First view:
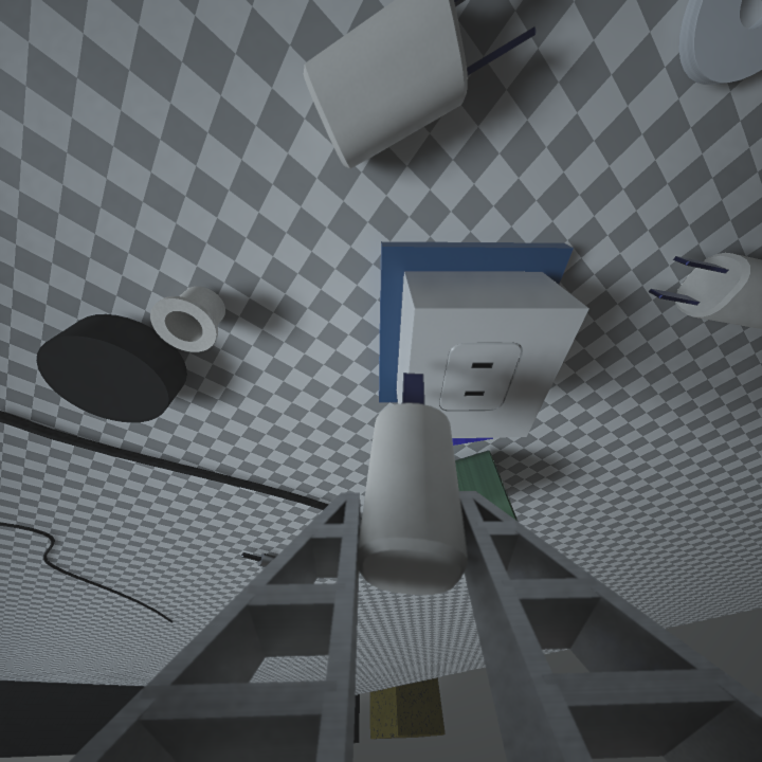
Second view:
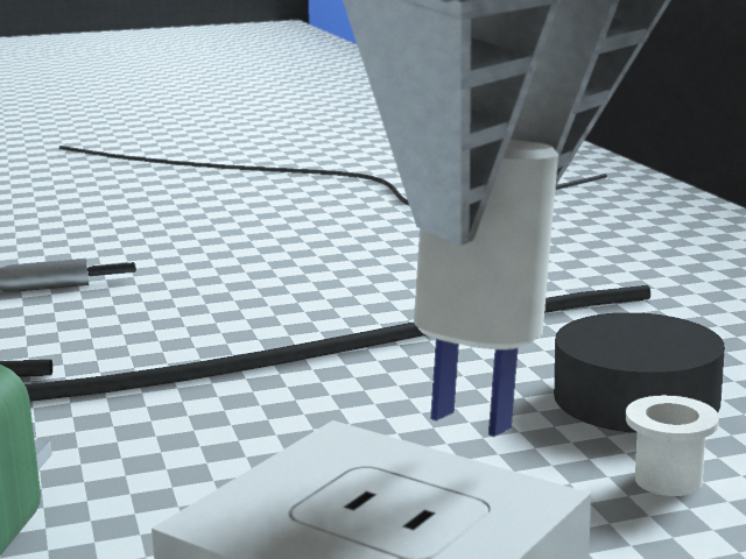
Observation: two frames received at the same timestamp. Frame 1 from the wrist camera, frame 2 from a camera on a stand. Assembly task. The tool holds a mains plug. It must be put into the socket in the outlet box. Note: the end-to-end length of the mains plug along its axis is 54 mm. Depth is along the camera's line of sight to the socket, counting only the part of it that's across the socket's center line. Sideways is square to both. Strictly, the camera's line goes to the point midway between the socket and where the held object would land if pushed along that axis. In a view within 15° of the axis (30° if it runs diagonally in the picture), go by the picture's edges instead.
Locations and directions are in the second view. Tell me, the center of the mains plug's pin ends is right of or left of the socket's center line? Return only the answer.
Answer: Right
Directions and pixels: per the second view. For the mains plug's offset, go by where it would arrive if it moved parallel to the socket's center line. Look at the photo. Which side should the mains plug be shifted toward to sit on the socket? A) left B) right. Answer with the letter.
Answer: A
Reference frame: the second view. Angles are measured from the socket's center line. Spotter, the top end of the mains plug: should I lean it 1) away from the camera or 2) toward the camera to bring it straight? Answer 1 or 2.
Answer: 2
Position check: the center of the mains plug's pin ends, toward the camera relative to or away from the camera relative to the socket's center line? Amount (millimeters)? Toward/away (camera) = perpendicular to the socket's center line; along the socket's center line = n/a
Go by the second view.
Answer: 19.5 mm away
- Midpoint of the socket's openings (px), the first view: (478, 379)
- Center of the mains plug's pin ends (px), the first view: (411, 389)
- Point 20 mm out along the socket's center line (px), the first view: (497, 421)
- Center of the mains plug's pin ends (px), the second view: (470, 425)
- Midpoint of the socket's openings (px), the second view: (389, 510)
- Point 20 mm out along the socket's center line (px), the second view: (386, 406)
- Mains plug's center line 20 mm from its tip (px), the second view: (478, 323)
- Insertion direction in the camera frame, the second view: [0.03, 0.95, 0.31]
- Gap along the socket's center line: 7.3 mm
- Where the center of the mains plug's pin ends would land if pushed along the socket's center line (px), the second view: (470, 460)
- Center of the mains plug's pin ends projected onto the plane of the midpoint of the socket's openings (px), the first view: (409, 376)
